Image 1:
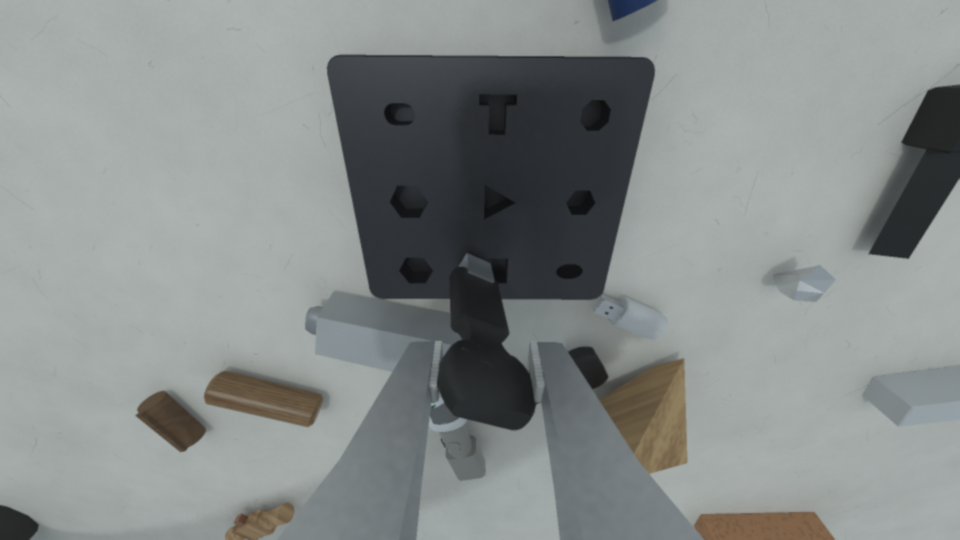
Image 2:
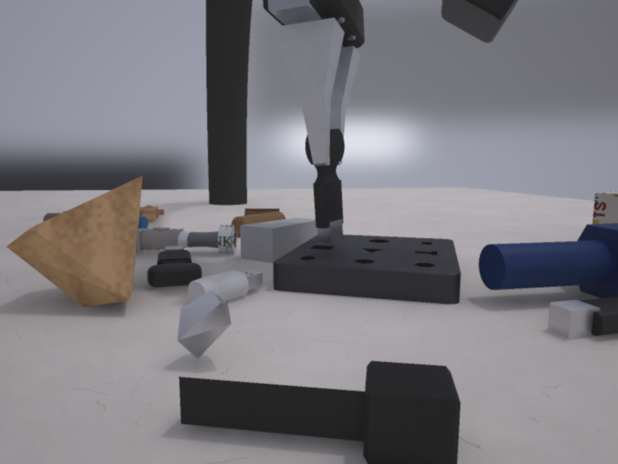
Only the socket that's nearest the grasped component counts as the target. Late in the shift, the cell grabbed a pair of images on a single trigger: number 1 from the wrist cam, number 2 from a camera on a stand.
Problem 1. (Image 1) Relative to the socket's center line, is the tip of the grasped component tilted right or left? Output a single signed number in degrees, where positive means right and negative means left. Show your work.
Tip at (472, 267)
50 mm back along its center line: (485, 365)
If it were straight, that would be at (468, 360)
The difference has a component of 16.5 px right
At about 3.59 px/mm, that's 16.5 / 3.59 = 4.6 mm
Its tail end leans asin(4.6 / 50) = 5° that way, so its tip points left
Answer: -5
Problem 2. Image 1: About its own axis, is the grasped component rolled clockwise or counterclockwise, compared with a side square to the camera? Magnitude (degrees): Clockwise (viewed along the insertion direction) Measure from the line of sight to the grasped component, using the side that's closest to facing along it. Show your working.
Across its tip, its midline runs from (461, 262) to (483, 272)
Square to the camera, that would run from (459, 269) to (484, 266)
So it's rolled about 36° clockwise
Answer: Clockwise, 36 degrees
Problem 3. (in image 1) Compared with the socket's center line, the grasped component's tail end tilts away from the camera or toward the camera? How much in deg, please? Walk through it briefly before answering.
If it were straight, the grasped component would be seen about 31° from end-on
It's seen about 34° from end-on
Its tail end leans 34 - 31 = 3° away from the camera, so its tip points toward the camera
Answer: Away, 3 degrees
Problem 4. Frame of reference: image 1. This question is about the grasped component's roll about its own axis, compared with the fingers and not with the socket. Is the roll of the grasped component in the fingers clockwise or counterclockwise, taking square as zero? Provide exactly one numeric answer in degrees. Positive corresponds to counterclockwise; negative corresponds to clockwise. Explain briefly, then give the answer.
Across its tip, its midline runs from (461, 262) to (483, 272)
Square in the fingers, that would run from (459, 268) to (484, 267)
So it's rolled about 29° clockwise
Answer: -29
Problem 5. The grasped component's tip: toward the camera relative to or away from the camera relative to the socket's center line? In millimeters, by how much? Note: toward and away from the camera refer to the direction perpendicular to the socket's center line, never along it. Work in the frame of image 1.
Toward, 3.5 mm
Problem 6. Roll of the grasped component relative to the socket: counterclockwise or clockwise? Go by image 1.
Clockwise
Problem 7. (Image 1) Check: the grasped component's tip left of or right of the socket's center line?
Left
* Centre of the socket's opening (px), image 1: (492, 271)
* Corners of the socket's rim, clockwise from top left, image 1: (478, 258), (508, 258), (506, 283), (478, 283)
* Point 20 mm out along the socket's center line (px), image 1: (494, 299)
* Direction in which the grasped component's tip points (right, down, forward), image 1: [-0.09, -0.56, 0.83]
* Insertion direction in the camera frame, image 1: [0.00, -0.52, 0.85]
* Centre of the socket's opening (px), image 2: (322, 247)
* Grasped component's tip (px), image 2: (330, 240)
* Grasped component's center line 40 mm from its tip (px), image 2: (326, 174)
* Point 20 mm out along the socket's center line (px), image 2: (322, 213)
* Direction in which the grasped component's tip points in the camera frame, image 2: [0.07, 0.97, 0.22]
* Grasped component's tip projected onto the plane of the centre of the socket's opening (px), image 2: (330, 245)
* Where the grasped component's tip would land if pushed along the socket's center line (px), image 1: (472, 264)
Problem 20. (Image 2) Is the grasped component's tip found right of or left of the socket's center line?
Right
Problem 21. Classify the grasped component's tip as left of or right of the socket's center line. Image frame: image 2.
Right
